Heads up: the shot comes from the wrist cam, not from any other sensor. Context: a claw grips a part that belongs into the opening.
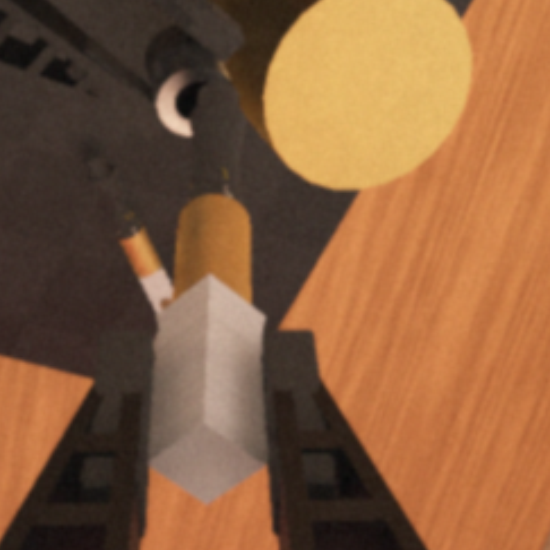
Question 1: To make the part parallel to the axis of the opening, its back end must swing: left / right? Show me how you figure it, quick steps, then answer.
Tip at (218, 98)
50 mm back along its center line: (213, 240)
If it were straight, that would be at (274, 233)
The difference has a component of 59.7 px left
At about 5.65 px/mm, that's 59.7 / 5.65 = 10.6 mm
Its back end leans asin(10.6 / 50) = 12° that way, so its tip points right
So: right
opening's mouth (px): (196, 101)
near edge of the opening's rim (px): (189, 83)
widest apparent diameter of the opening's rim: 46 px
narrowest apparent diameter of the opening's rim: 40 px
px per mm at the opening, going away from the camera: 3.8
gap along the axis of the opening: 1.1 mm
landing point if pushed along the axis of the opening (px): (217, 96)
